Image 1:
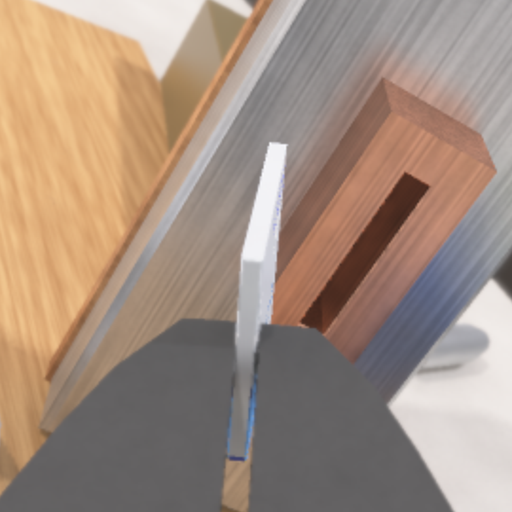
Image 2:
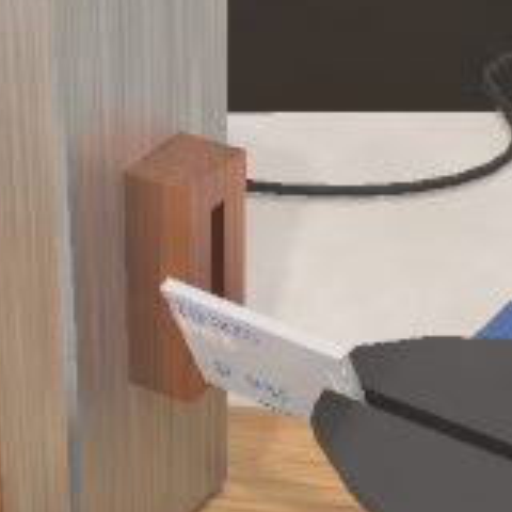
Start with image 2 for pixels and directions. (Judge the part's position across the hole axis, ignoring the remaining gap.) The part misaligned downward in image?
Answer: Yes
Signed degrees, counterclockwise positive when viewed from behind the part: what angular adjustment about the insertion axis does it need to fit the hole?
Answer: -26
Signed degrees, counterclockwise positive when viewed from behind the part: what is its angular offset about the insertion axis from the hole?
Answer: +26
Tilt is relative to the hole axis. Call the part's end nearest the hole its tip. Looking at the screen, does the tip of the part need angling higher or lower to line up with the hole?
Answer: Lower
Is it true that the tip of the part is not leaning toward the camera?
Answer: Yes
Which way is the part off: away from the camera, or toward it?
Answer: toward
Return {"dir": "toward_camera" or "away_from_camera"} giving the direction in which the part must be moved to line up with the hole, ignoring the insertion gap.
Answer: {"dir": "away_from_camera"}
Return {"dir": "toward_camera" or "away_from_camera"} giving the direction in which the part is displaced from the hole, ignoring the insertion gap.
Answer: {"dir": "toward_camera"}
